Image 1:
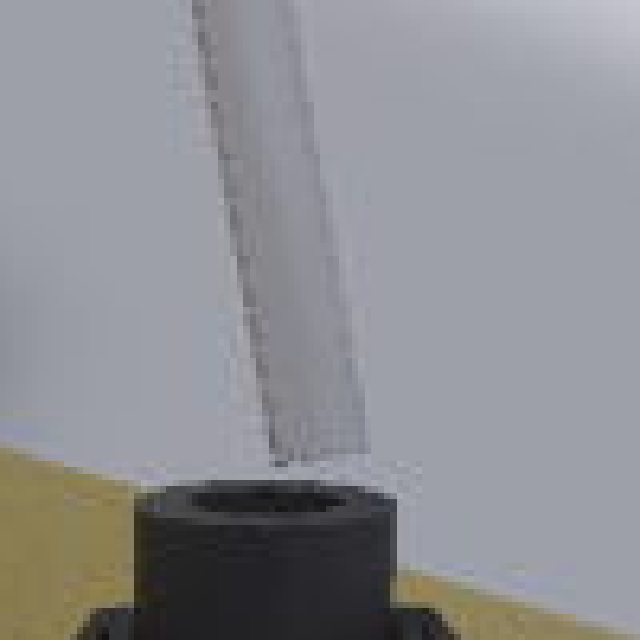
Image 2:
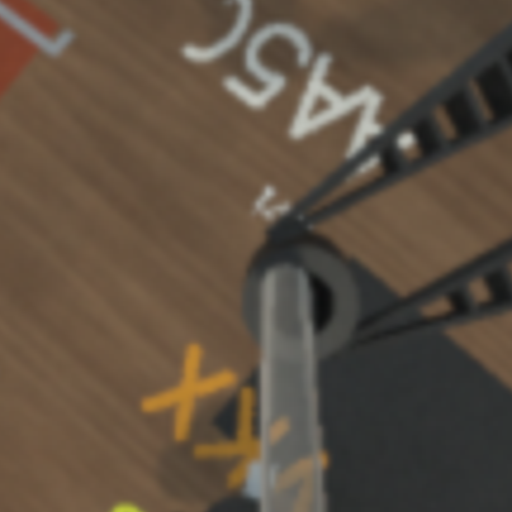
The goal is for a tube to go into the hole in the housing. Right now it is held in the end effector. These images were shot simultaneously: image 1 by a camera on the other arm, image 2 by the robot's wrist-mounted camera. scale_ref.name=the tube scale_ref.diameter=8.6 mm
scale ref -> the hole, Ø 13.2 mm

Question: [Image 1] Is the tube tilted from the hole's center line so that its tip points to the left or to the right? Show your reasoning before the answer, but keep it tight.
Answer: Tip at (322, 456)
30 mm back along its center line: (261, 109)
If it were straight, that would be at (324, 102)
The difference has a component of 63.1 px to the left
At about 11.98 px/mm, that's 63.1 / 11.98 = 5.3 mm
Its back end leans asin(5.3 / 30) = 10° that way, so its tip points to the right
Answer: Right
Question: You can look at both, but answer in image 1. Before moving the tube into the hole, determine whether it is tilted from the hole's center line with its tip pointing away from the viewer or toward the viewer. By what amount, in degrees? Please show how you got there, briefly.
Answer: If it were straight, the tube would be seen about 81° from end-on
It's seen about 85° from end-on
Its back end leans 85 - 81 = 4° away from the viewer, so its tip points toward the viewer
Answer: Toward, 4 deg
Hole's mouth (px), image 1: (265, 501)
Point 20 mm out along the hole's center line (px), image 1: (265, 266)
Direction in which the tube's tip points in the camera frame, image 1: [0.17, 0.97, 0.19]
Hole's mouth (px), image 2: (300, 304)
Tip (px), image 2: (285, 286)
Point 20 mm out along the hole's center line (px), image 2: (301, 320)
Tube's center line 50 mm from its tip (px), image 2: (288, 388)
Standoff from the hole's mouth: 3.8 mm
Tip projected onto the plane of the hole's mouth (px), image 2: (285, 283)
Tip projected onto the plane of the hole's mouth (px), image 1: (321, 500)
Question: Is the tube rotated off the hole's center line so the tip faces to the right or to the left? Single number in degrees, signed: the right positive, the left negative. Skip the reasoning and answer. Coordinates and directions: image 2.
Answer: 0
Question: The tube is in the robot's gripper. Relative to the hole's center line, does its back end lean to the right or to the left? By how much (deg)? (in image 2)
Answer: 0 deg
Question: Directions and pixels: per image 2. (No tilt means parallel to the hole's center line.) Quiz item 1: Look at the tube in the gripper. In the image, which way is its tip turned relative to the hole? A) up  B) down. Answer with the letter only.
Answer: A
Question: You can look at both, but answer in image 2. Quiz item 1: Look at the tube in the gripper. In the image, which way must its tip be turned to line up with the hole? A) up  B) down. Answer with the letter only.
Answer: B
